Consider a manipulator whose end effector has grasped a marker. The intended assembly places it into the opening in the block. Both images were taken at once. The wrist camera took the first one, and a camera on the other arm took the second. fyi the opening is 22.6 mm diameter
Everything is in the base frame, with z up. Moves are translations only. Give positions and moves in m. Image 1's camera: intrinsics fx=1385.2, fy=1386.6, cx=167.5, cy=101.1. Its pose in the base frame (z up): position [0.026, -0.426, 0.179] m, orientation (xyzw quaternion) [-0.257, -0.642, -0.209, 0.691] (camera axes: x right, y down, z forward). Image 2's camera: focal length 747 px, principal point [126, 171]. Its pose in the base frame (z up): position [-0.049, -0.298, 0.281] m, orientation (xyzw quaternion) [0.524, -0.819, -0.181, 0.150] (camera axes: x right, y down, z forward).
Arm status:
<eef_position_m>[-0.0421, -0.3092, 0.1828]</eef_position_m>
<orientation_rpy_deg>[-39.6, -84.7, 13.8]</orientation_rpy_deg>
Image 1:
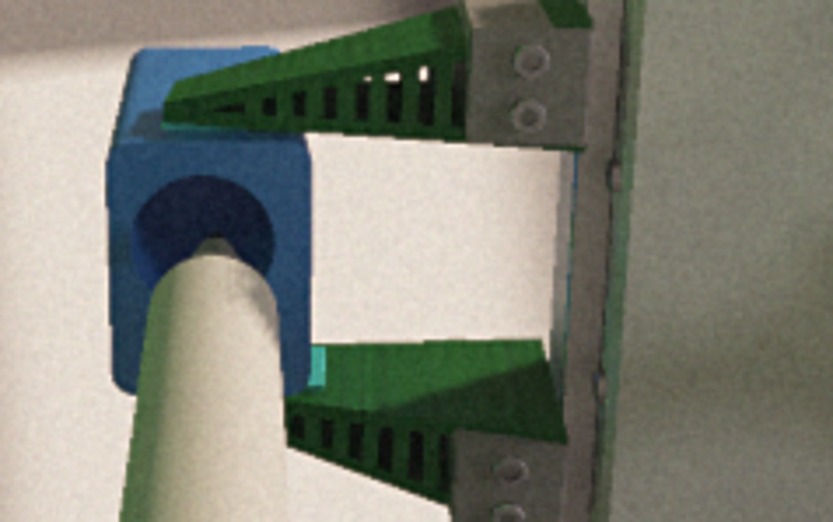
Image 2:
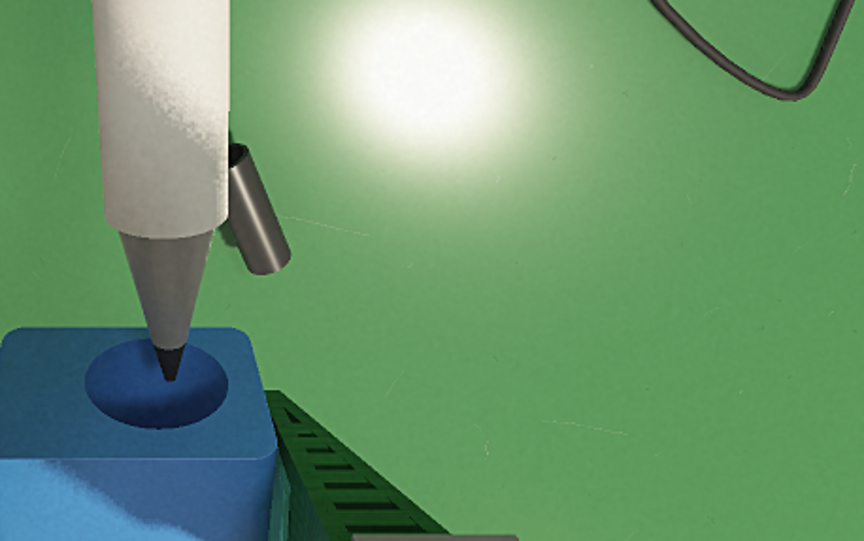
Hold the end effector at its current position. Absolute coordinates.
[-0.0421, -0.3092, 0.1828]
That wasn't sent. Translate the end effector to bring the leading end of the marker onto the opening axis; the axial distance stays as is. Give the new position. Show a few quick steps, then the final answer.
Now at [-0.0421, -0.3092, 0.1828]
Move by [0.0006, 0.0018, -0.0022]
x: -0.0421 + 0.0006 = -0.0415
y: -0.3092 + 0.0018 = -0.3074
z: 0.1828 - 0.0022 = 0.1806
So: [-0.0415, -0.3074, 0.1806]
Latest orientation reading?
[-39.6, -84.7, 13.8]
